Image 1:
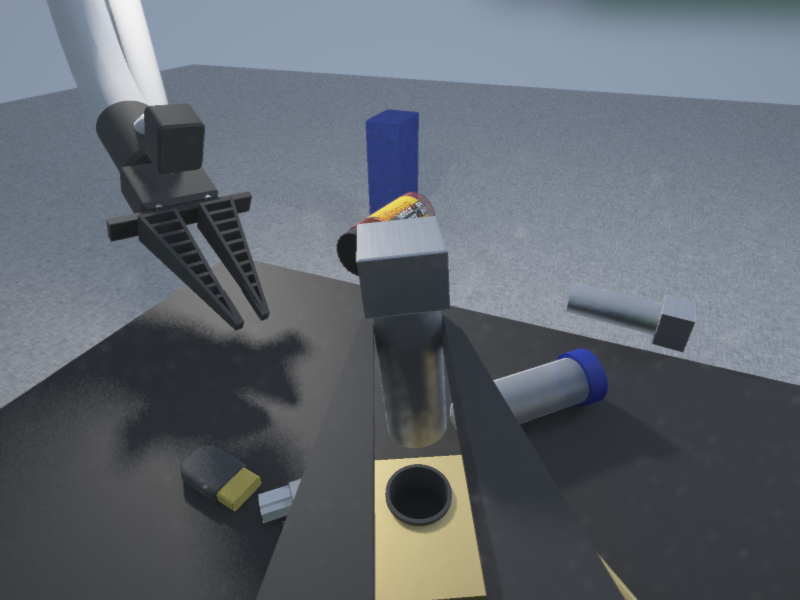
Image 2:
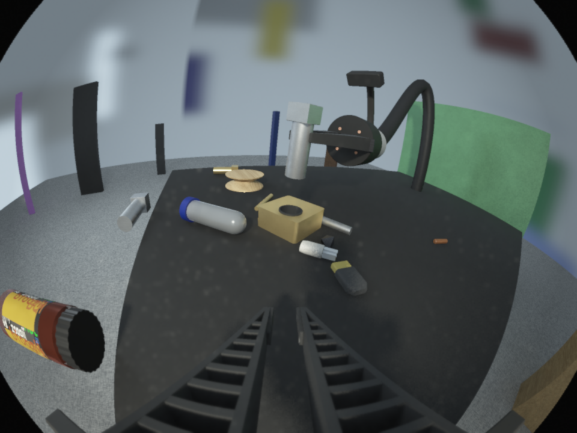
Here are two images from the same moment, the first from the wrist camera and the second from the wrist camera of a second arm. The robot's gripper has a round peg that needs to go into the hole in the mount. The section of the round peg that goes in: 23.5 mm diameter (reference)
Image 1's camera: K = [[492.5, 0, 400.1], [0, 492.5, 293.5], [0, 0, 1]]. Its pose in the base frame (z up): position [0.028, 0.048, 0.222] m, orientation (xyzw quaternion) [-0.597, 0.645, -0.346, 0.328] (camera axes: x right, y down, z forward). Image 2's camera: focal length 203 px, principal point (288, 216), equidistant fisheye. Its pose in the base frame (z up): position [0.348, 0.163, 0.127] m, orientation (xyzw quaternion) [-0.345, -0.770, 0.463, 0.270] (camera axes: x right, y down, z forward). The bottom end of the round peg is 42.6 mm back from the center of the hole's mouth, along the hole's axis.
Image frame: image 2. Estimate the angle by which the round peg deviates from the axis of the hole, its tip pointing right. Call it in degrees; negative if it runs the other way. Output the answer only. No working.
-2
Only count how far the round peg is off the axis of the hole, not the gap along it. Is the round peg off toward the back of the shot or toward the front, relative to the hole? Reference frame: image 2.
Toward the front
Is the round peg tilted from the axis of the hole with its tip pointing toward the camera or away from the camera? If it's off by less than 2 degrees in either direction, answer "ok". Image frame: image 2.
Away
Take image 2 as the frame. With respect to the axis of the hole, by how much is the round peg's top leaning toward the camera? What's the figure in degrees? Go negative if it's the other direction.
4
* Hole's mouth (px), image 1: (418, 491)
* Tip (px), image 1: (416, 424)
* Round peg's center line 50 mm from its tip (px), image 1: (407, 321)
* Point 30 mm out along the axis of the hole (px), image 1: (419, 446)
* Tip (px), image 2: (295, 175)
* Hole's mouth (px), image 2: (290, 209)
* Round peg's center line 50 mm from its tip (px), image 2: (301, 132)
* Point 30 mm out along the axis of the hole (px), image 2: (293, 186)
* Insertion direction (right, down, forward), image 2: [-0.10, 0.90, 0.43]
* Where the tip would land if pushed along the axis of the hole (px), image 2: (291, 209)
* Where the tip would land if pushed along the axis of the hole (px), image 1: (416, 491)
